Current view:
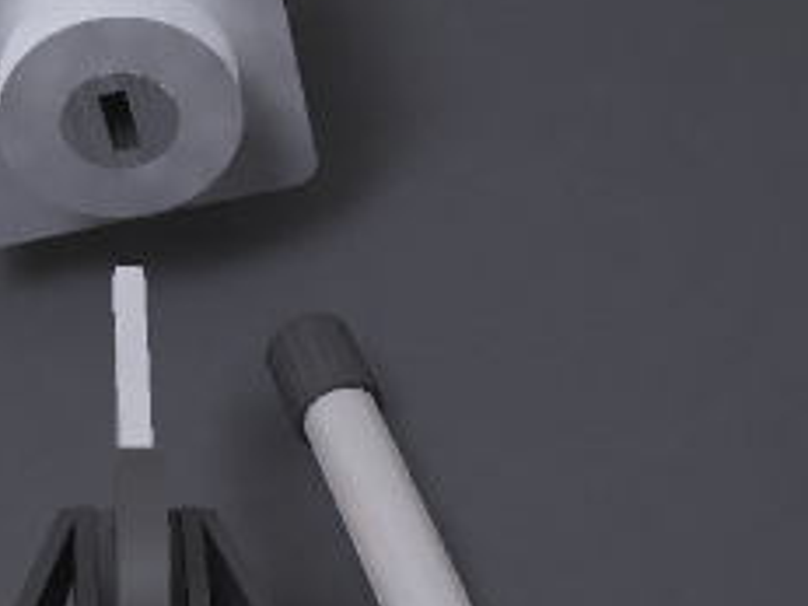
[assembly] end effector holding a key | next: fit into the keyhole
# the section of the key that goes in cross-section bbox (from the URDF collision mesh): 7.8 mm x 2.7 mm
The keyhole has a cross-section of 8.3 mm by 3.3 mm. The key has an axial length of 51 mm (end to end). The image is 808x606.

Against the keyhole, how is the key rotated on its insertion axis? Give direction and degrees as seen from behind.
Clockwise 16°
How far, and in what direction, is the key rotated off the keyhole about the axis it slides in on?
16 degrees clockwise
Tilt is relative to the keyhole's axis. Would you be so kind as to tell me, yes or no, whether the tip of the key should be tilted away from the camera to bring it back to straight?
No
